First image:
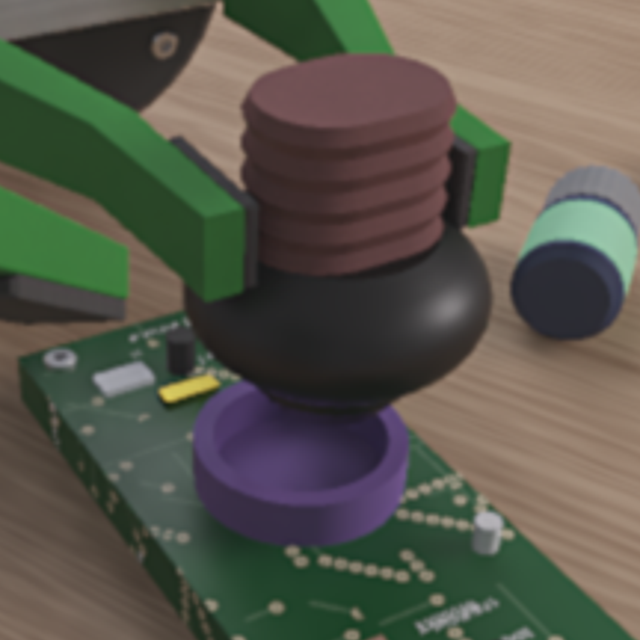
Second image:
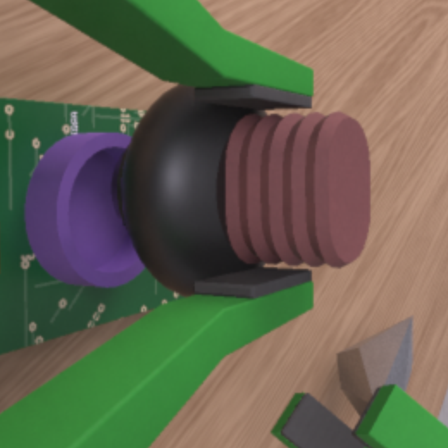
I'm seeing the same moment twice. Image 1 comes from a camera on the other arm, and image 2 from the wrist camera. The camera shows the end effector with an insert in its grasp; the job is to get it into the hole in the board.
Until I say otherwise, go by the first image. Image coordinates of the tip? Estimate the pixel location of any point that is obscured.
(329, 386)
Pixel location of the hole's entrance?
(300, 434)
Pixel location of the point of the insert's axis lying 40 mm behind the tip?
(348, 125)
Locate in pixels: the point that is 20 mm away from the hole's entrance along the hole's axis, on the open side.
(307, 318)
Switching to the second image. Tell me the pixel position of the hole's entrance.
(116, 209)
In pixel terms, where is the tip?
(143, 187)
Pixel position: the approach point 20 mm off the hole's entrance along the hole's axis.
(199, 211)
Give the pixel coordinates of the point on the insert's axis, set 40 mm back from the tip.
(325, 189)
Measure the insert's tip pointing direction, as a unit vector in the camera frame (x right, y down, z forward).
[-0.93, 0.00, 0.37]
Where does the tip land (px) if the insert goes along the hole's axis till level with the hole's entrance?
(115, 187)
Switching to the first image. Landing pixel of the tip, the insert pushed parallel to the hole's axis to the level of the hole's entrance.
(326, 425)
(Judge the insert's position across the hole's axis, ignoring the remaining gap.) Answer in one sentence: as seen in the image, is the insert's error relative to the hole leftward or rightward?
Its error is rightward.
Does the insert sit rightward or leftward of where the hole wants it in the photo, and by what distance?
Rightward, 3.6 mm
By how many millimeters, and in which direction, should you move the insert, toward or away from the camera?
2.6 mm toward the camera
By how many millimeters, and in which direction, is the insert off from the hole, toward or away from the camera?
2.6 mm away from the camera
